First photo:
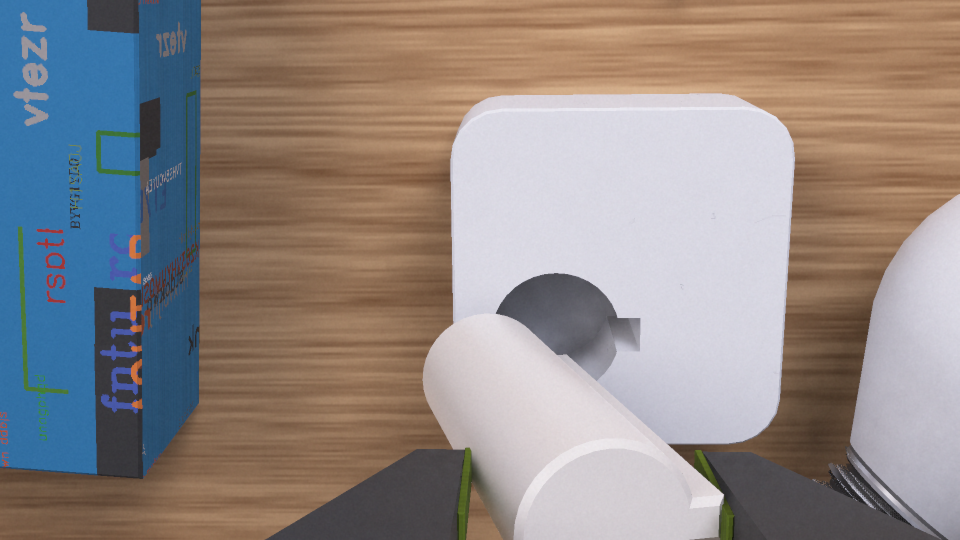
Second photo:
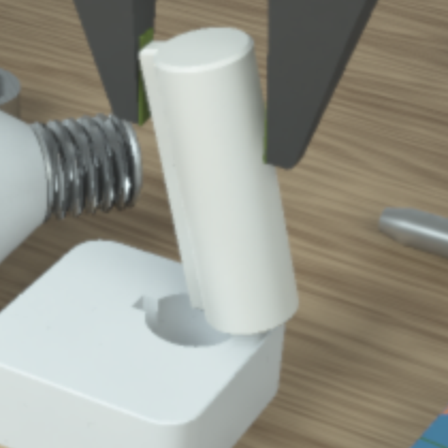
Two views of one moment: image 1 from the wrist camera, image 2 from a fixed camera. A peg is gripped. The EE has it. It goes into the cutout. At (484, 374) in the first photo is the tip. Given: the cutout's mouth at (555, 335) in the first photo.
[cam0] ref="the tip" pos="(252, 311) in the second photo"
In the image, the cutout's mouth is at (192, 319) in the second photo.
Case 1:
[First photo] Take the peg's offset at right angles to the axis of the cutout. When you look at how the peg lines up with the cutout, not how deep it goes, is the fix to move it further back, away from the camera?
No

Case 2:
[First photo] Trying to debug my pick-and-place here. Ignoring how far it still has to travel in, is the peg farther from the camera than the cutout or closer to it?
Farther

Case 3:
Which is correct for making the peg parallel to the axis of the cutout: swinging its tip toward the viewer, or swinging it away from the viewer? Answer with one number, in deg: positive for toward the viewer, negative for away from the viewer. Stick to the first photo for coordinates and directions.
4

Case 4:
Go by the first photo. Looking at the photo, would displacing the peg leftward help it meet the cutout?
No

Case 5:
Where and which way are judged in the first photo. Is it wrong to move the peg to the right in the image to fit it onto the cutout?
No

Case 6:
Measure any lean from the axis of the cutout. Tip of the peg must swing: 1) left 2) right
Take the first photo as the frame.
2

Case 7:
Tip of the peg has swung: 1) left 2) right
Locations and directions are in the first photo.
1
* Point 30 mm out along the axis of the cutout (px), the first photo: (563, 398)
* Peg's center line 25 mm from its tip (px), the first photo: (519, 419)
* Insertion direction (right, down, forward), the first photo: [0.03, -0.26, 0.97]
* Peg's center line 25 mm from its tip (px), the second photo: (234, 216)
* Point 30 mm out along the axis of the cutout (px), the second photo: (201, 207)
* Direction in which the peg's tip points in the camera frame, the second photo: [0.20, 0.86, 0.47]
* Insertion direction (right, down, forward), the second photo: [-0.04, 0.85, 0.53]
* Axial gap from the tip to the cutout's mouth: 3.4 mm
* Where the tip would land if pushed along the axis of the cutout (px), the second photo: (251, 323)
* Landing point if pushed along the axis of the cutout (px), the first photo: (484, 367)

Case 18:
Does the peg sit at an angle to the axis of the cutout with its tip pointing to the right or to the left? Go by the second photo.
Right

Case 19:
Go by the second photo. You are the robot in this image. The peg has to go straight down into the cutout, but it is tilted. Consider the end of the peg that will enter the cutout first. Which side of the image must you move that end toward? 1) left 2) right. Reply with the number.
1
